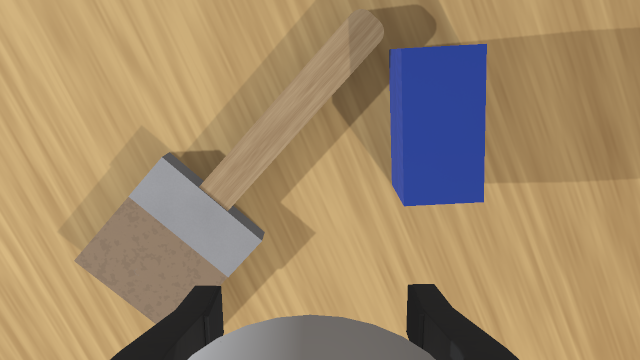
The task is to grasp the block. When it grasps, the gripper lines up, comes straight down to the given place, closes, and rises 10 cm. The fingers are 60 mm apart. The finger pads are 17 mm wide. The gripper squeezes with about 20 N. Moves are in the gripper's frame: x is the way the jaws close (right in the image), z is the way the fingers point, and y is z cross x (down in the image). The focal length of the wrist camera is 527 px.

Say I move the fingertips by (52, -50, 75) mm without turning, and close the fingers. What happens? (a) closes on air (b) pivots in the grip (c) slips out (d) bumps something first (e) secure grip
e

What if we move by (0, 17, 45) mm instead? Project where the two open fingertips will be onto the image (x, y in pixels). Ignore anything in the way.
(244, 295) and (388, 294)

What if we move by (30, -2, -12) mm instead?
(313, 323) and (512, 322)

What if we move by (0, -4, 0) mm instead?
(222, 298) and (407, 297)
